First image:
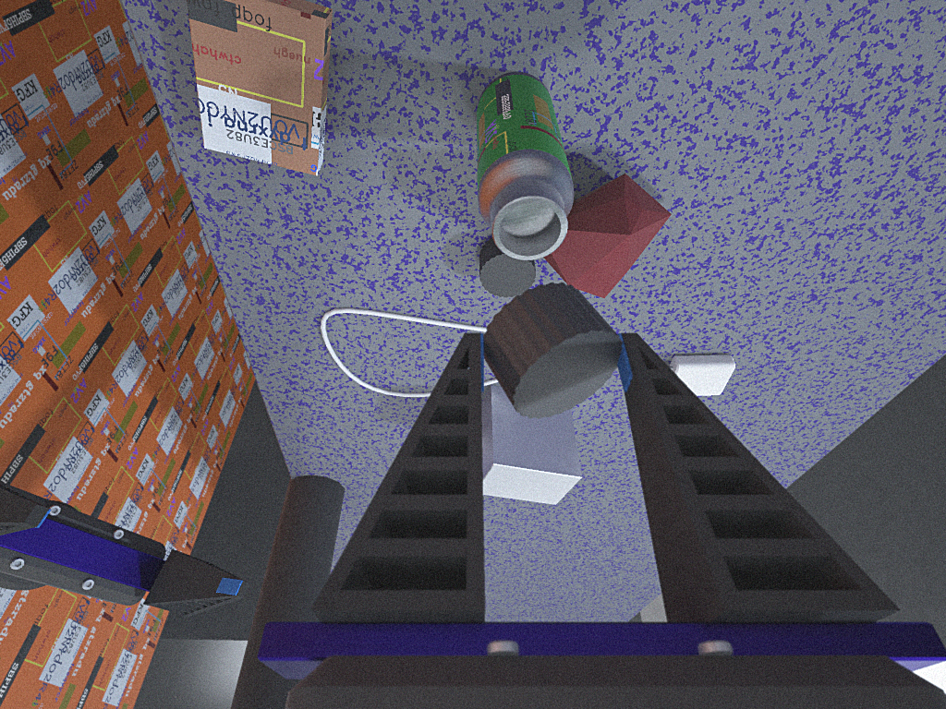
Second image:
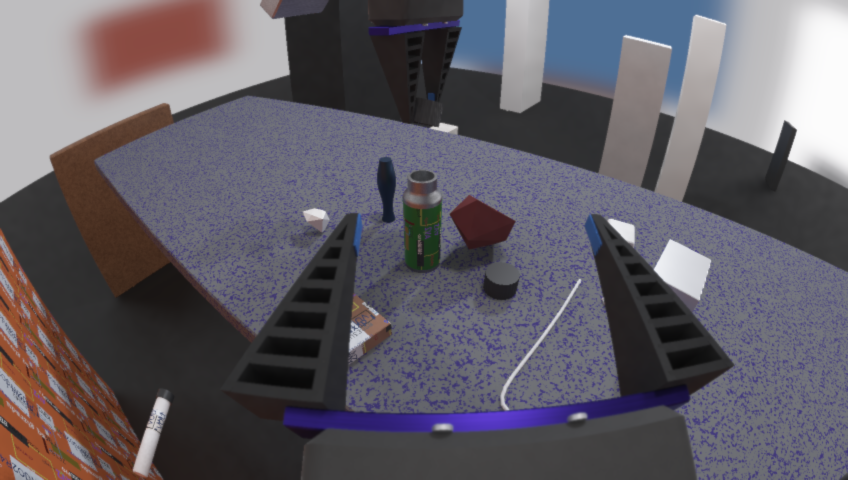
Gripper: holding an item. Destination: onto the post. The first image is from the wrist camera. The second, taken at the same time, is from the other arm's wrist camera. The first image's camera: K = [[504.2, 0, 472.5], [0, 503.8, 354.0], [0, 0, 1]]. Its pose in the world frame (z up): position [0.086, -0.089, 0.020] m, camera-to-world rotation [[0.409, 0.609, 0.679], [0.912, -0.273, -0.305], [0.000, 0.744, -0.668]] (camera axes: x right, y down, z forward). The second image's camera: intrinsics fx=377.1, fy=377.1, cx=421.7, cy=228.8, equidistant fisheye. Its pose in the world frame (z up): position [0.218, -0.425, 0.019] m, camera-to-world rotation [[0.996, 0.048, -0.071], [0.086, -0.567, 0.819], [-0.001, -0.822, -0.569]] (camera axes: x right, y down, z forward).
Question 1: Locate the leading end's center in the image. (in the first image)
(533, 329)
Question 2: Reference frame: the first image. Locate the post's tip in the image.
(529, 230)
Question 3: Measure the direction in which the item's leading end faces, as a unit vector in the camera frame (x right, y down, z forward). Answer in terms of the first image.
[-0.41, -0.69, 0.60]
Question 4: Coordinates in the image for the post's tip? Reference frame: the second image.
(422, 175)
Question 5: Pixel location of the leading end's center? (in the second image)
(419, 123)
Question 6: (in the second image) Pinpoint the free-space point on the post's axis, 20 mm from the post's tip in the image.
(422, 156)
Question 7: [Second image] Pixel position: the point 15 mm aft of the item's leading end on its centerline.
(423, 106)
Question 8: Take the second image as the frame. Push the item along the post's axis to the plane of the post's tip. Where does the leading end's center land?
(419, 176)
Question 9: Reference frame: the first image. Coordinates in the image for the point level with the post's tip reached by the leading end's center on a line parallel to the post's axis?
(522, 227)
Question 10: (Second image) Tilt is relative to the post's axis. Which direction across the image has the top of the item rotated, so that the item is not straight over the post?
Right
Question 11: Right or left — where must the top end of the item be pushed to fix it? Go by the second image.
It must be pushed to the left.
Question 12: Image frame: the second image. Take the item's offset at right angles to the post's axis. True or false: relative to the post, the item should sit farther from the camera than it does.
True
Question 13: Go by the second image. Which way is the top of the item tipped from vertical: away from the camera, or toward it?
away
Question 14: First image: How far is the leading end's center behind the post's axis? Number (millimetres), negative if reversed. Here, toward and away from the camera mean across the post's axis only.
-2
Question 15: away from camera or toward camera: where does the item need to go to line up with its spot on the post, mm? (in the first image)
away from camera, 2 mm
